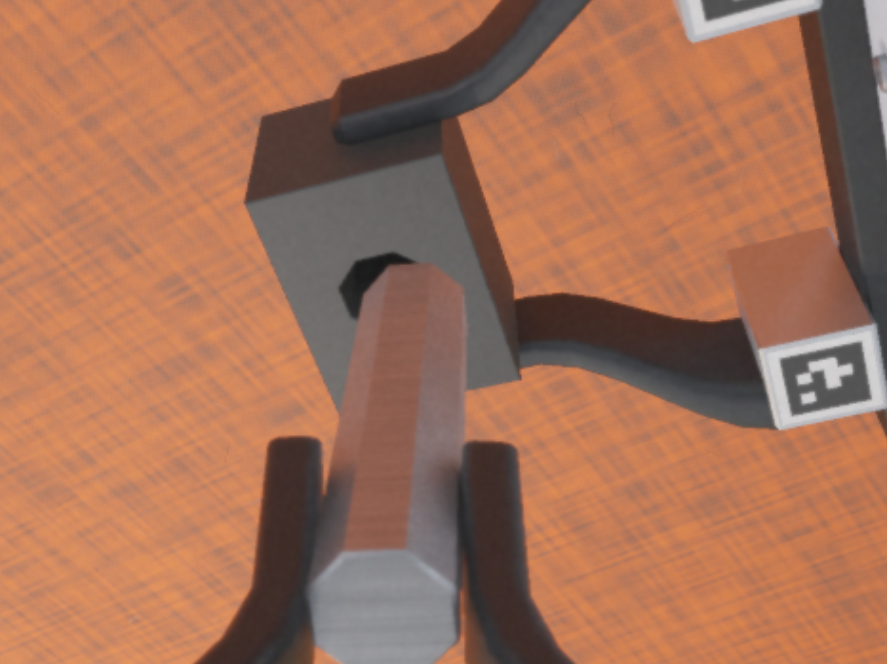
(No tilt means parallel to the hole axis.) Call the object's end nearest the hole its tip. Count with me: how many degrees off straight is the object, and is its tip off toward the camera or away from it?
14 degrees, away from the camera.
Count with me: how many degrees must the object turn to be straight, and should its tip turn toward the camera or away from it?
14 degrees, toward the camera.
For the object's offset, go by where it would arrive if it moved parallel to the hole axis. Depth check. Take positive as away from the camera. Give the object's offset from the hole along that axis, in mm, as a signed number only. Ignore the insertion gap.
-15
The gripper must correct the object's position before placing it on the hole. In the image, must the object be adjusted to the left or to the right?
To the left
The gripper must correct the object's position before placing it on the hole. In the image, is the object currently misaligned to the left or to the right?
To the right
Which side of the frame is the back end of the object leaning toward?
Left
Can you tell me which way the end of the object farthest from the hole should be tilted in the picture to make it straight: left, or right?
Right
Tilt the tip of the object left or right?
Left
